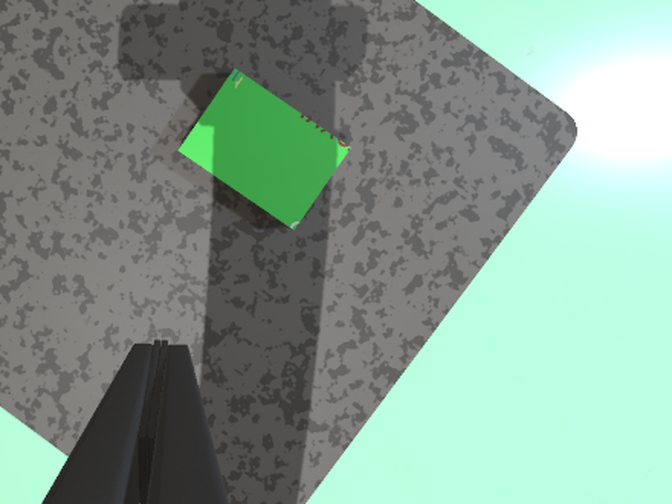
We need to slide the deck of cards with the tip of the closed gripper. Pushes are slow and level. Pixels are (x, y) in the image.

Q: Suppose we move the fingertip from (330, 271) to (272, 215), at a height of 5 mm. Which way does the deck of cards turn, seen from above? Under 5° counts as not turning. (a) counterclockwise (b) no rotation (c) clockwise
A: c
